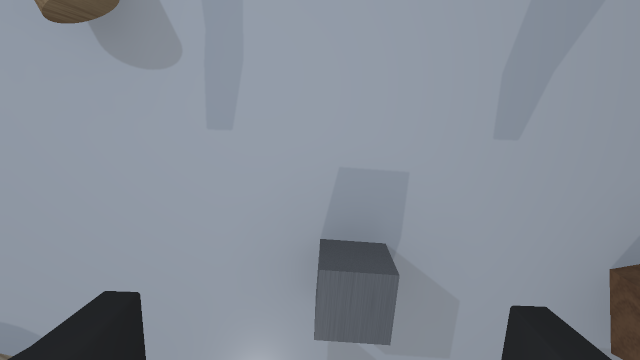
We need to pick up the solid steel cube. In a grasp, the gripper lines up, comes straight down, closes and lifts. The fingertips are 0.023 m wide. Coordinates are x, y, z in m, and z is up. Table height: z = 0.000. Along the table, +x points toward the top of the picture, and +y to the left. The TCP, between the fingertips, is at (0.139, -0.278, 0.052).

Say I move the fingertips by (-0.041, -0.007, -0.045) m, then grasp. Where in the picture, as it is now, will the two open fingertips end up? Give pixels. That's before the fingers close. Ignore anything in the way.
(227, 348) and (452, 356)

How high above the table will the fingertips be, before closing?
0.007 m

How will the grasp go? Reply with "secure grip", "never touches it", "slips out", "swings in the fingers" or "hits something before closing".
never touches it
